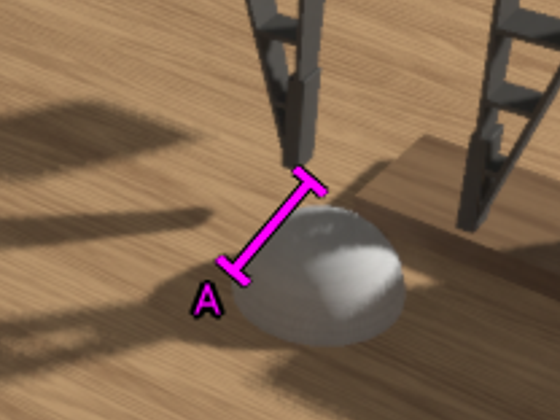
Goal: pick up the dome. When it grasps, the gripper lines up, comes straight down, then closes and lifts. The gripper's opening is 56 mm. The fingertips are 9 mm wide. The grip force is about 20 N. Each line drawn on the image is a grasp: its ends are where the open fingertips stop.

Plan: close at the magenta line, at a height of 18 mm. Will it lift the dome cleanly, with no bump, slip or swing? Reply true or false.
false
